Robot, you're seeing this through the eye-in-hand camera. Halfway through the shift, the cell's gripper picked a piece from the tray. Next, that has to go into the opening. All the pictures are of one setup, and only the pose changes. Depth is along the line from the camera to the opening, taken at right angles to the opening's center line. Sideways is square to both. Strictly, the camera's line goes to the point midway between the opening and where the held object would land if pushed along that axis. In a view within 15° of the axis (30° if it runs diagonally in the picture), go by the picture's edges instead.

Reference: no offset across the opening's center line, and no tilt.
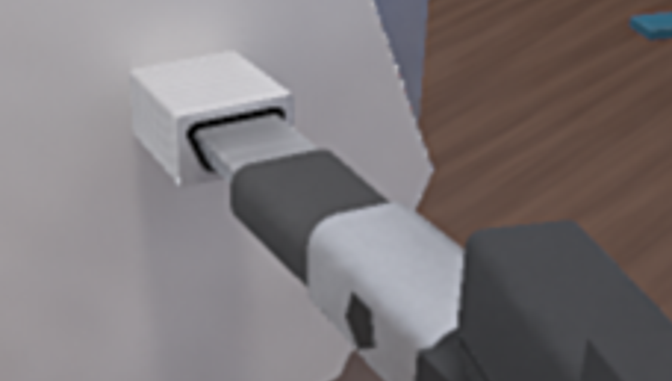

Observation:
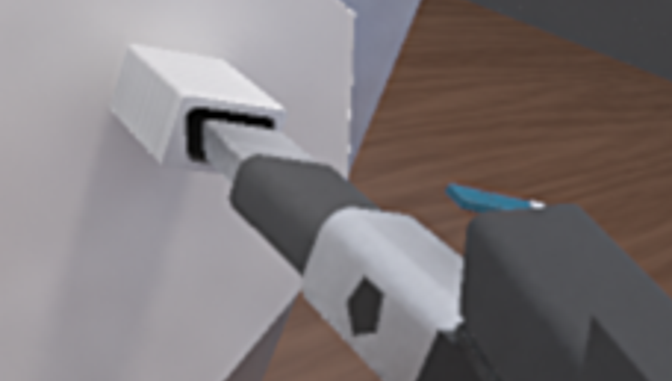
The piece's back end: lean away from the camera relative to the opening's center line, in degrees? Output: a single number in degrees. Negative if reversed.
-5

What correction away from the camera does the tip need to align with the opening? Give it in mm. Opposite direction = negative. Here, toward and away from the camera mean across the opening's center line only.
-0.6

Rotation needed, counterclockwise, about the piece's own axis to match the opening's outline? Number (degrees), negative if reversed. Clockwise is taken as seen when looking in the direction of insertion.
-1
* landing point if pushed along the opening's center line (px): [229, 138]

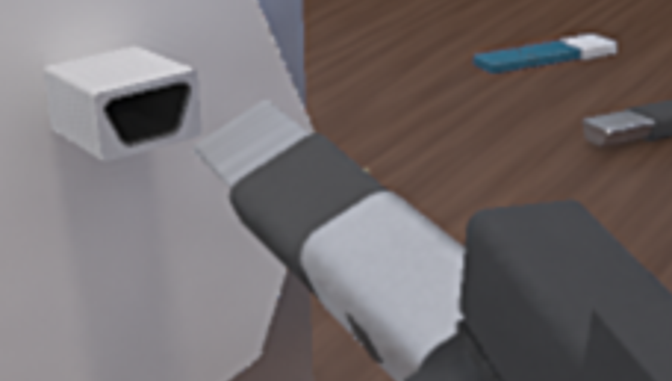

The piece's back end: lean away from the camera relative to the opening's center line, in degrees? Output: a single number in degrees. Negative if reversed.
-3

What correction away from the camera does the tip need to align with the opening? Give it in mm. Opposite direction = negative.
-3.8

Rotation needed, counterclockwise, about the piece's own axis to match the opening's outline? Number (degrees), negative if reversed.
-24
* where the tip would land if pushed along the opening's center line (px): [176, 109]

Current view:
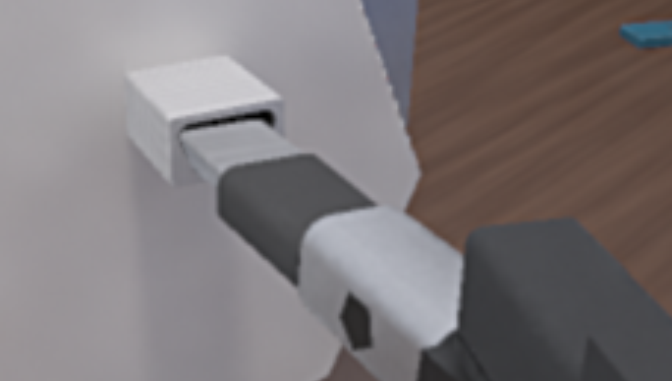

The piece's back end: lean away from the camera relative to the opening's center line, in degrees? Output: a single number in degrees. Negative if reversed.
2

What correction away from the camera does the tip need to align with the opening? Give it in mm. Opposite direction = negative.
3.2

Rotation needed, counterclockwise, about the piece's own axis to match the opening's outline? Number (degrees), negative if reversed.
3
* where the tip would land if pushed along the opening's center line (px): [209, 135]

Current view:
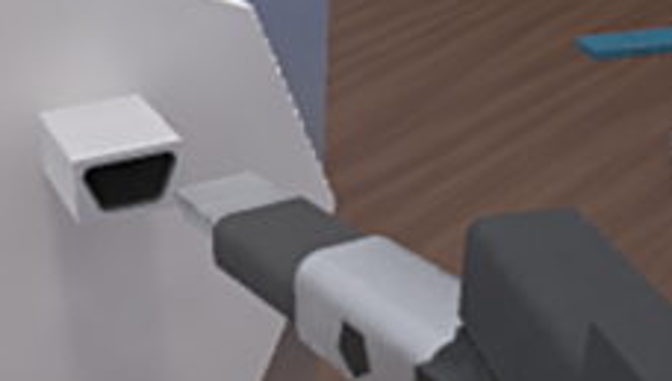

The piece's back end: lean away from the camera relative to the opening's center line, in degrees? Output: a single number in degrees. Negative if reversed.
-3

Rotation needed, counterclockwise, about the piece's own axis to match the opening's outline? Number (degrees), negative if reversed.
0
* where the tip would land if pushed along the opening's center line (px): [186, 170]

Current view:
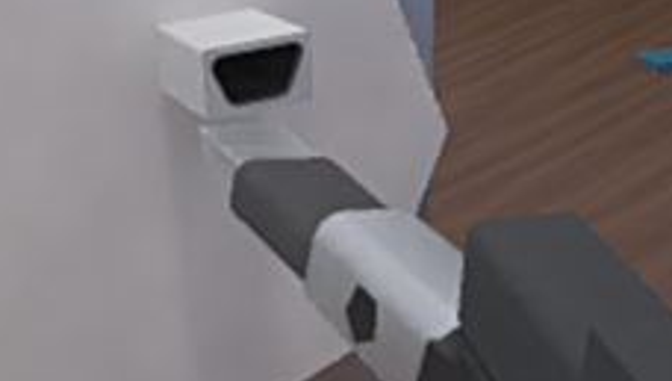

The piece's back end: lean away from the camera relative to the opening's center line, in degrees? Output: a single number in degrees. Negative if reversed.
4

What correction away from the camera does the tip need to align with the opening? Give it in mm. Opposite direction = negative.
3.7

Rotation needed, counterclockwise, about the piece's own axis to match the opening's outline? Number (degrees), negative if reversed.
11
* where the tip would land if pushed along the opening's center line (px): [205, 122]

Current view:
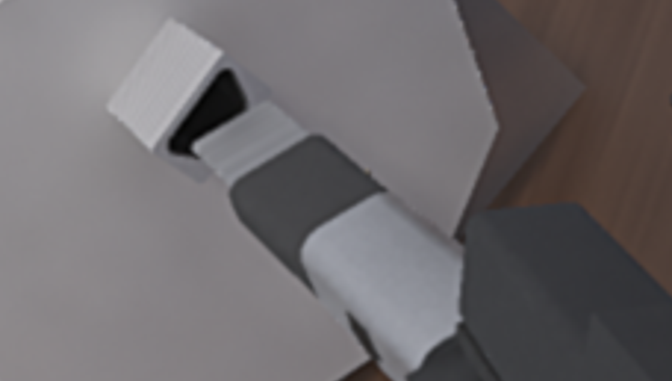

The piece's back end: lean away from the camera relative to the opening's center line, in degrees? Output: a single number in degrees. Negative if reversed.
0

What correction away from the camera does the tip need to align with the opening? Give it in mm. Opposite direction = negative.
0.1

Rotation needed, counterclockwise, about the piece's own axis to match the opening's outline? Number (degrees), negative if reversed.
25
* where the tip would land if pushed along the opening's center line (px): [212, 119]

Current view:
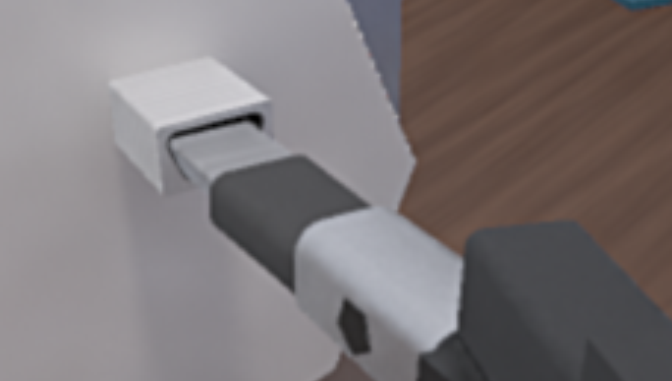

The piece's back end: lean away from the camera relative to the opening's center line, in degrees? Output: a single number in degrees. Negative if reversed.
1

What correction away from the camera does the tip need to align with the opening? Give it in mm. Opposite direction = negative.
1.9

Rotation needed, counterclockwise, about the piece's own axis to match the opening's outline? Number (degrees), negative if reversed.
3
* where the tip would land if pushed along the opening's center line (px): [204, 145]
